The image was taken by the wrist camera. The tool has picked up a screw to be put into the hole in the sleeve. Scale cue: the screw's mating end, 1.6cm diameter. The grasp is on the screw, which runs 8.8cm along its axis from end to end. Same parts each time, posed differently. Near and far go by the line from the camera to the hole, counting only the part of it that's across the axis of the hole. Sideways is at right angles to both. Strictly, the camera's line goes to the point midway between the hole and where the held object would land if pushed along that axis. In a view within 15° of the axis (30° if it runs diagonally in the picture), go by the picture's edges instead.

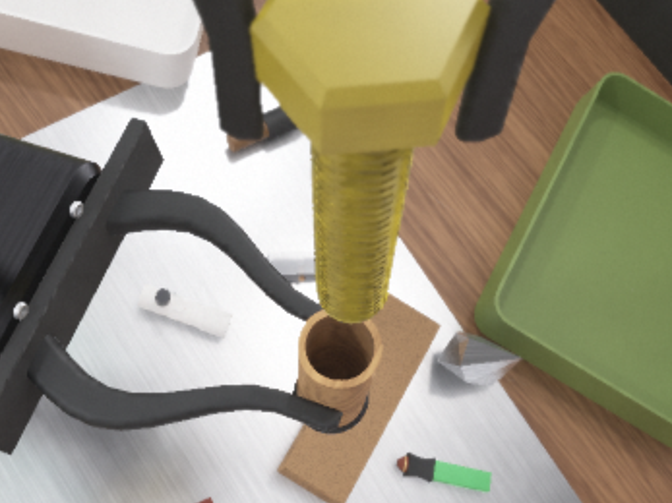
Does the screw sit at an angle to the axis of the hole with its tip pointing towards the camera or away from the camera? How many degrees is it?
towards, 2 degrees

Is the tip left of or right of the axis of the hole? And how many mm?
0 mm

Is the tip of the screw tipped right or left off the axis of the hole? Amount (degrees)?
right, 3 degrees

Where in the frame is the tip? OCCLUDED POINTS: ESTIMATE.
(351, 291)

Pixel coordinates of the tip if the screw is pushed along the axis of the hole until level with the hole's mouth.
(344, 330)

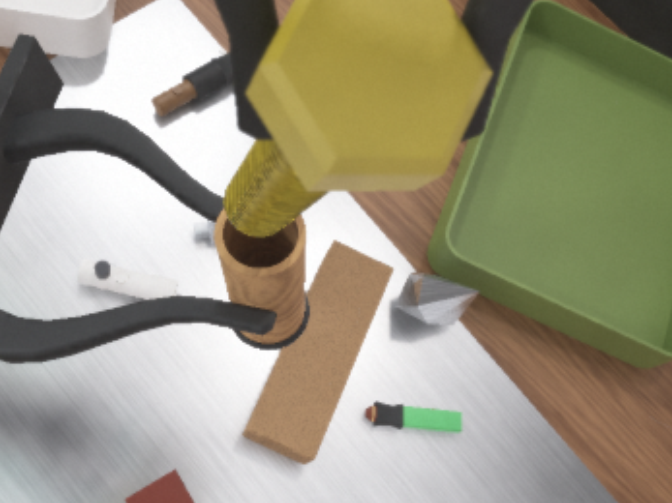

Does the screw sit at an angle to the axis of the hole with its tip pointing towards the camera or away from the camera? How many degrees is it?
away, 17 degrees

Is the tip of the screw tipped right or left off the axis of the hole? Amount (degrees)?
left, 11 degrees

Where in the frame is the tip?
(257, 203)

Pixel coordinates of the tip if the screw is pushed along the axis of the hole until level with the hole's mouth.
(259, 219)

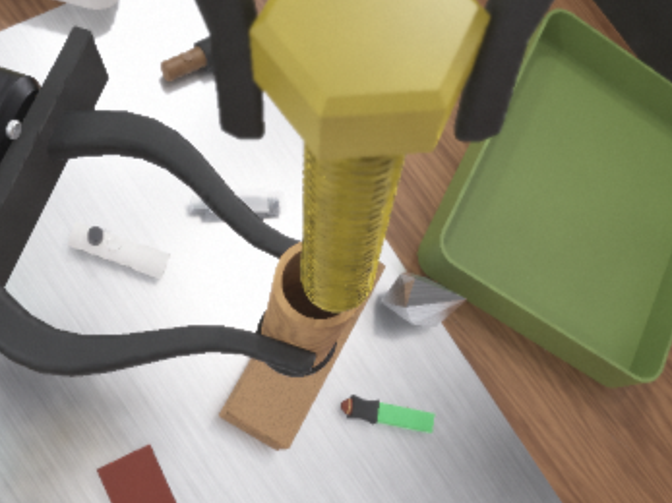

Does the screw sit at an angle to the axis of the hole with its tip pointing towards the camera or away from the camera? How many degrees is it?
towards, 1 degree

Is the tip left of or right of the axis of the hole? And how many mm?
right, 3 mm

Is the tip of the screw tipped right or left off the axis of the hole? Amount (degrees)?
right, 7 degrees

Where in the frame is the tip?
(337, 280)

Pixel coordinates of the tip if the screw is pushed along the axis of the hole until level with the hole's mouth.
(332, 290)

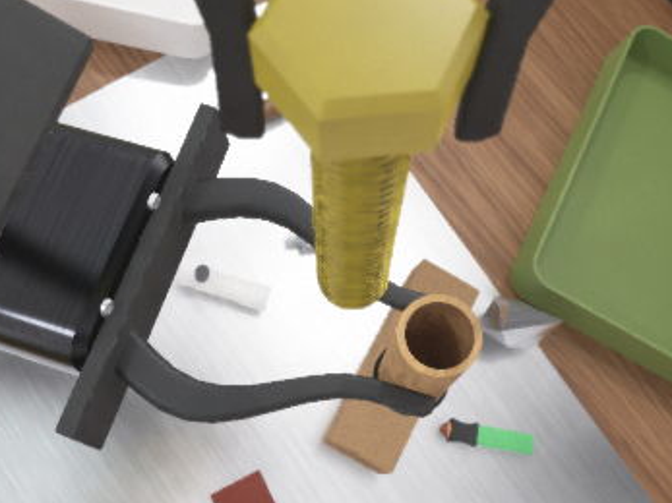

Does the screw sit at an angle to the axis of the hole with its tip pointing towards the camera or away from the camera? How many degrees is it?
towards, 2 degrees

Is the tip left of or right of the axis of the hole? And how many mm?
left, 24 mm

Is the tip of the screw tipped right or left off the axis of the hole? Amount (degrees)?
right, 3 degrees

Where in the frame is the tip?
(352, 278)

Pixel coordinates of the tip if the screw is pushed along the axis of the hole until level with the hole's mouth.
(346, 310)

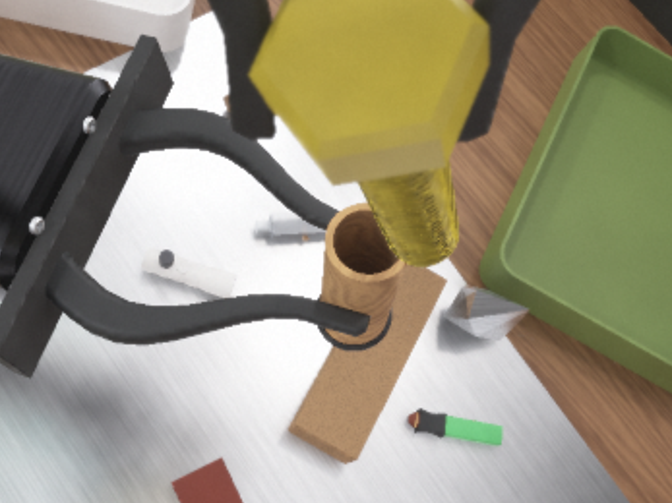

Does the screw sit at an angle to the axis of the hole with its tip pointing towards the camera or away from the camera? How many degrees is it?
away, 13 degrees

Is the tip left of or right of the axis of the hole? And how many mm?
right, 12 mm

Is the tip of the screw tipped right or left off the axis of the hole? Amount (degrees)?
right, 10 degrees

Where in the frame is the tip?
(423, 234)

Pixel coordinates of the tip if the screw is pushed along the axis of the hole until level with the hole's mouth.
(412, 265)

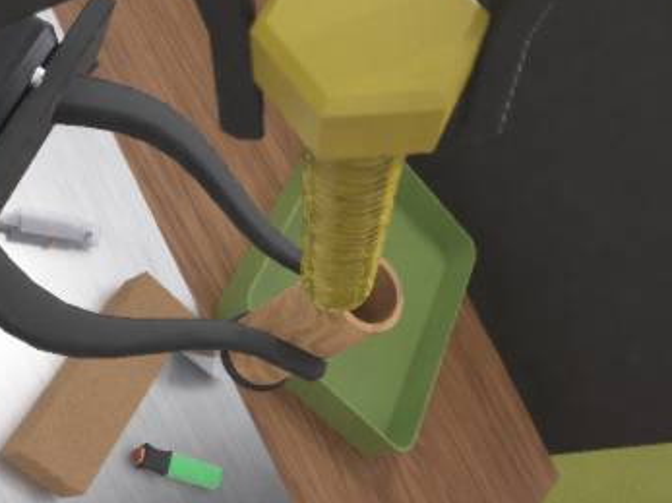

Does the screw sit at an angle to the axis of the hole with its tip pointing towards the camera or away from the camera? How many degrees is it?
away, 27 degrees

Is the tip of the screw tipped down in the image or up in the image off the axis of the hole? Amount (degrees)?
down, 16 degrees

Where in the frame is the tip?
(337, 280)

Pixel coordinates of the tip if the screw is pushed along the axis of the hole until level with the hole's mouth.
(317, 292)

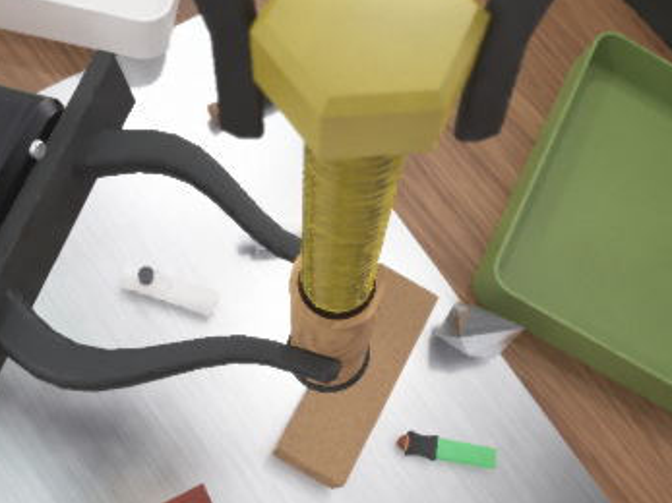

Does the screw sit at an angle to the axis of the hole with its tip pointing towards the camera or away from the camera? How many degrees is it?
0 degrees

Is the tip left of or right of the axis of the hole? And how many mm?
0 mm

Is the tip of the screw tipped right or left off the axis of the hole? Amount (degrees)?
0 degrees

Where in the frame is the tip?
(337, 280)

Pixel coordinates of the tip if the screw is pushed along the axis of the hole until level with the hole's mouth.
(336, 282)

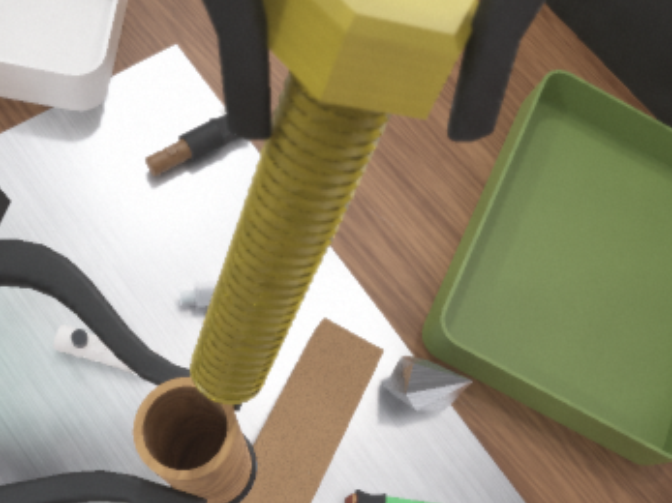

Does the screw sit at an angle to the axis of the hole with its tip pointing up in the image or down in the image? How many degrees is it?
down, 20 degrees

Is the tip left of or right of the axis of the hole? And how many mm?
right, 9 mm

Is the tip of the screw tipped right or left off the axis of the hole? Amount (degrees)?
left, 17 degrees

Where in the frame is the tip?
(227, 373)

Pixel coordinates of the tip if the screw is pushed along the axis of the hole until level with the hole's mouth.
(230, 382)
